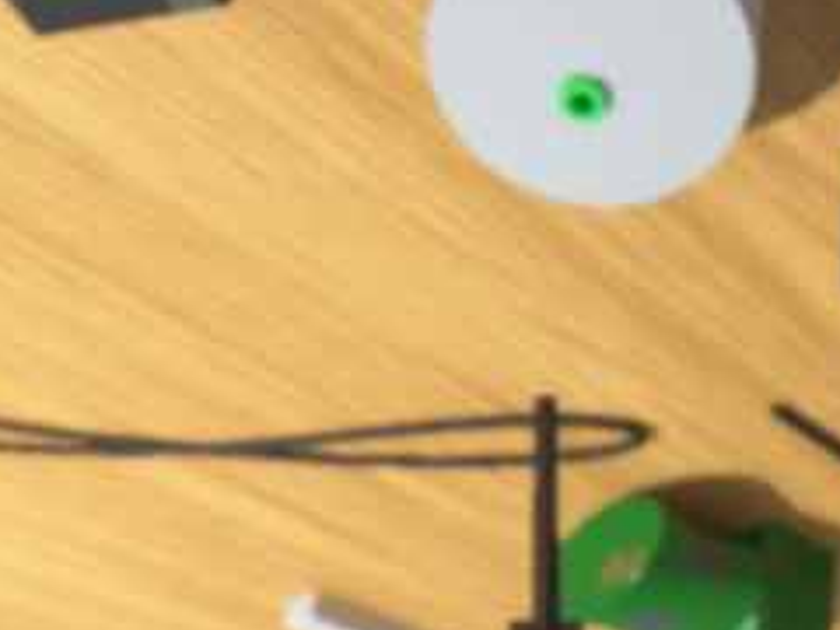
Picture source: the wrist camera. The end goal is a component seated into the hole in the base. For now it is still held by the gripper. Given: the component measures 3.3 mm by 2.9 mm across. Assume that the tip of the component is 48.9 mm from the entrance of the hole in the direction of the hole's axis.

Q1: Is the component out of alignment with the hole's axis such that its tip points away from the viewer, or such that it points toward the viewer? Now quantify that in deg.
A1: Away, 2°
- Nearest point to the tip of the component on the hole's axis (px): [522, 414]
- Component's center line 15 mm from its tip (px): [546, 517]
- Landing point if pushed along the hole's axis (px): [604, 83]

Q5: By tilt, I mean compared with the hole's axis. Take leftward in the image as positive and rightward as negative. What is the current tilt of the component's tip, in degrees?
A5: 9°

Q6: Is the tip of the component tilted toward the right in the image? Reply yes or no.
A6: no
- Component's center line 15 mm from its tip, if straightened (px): [524, 516]

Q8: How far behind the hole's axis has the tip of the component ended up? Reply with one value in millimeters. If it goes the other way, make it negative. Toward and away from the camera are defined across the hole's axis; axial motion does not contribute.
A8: -4

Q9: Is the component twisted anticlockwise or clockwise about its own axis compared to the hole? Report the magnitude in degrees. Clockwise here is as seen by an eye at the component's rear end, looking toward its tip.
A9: Can't tell exactly from this view: somewhere between 24° clockwise and 15° anticlockwise. I'd look again from closer, or from another side.
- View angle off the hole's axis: 42°
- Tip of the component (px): [546, 400]
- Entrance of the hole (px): [582, 104]
